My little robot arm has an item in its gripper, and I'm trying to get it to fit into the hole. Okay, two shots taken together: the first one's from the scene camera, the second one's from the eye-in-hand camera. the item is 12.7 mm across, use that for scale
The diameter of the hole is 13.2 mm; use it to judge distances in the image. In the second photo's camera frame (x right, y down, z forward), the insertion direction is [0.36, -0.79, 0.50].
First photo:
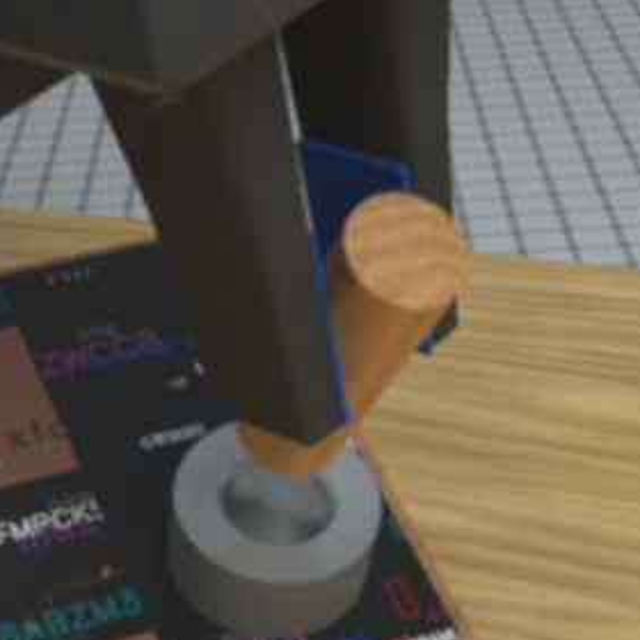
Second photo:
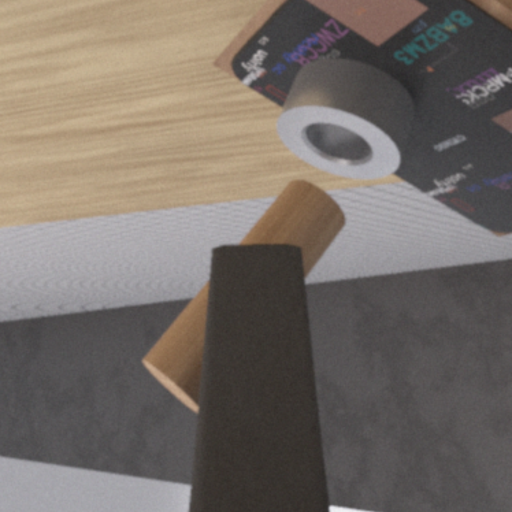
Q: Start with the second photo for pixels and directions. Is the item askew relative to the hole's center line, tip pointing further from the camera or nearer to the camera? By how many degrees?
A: 2° further
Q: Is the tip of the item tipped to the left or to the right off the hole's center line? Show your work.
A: Tip at (316, 204)
30 mm back along its center line: (212, 337)
If it were straight, that would be at (259, 366)
The difference has a component of 53.4 px to the left
At about 6.23 px/mm, that's 53.4 / 6.23 = 8.6 mm
Its back end leans asin(8.6 / 30) = 17° that way, so its tip points to the right
Answer: right
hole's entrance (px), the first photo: (277, 497)
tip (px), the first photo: (289, 426)
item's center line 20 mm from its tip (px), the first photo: (343, 345)
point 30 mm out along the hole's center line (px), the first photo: (308, 326)
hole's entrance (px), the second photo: (336, 144)
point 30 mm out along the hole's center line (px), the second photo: (285, 289)
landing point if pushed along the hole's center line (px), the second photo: (337, 145)
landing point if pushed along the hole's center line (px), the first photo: (276, 496)
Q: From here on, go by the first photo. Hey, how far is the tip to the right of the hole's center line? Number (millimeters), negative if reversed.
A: -0.2
